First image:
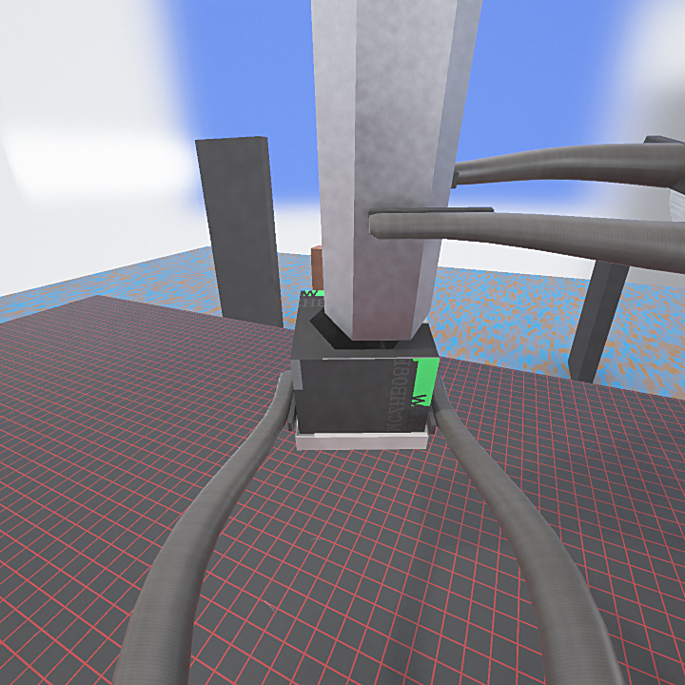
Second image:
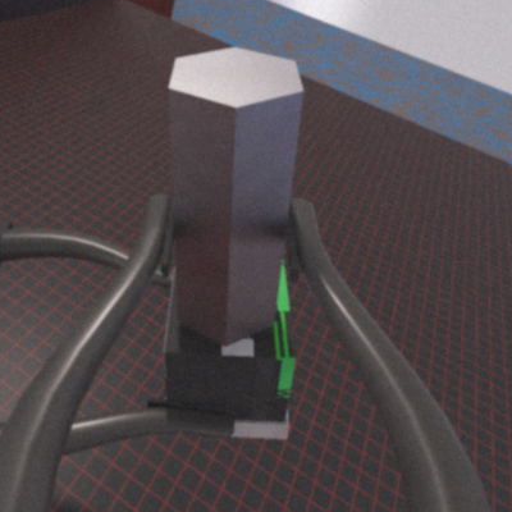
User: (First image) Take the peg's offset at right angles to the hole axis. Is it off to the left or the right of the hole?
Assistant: right

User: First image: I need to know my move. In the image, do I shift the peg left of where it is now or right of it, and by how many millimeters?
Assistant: Left of it, 6 mm

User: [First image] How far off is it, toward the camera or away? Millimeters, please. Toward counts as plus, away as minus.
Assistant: +1 mm

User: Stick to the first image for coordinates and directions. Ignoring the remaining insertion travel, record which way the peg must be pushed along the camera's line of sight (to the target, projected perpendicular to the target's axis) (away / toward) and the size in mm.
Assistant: Away, 1 mm

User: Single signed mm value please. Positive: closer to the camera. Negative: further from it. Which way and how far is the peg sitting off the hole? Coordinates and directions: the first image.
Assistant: 1
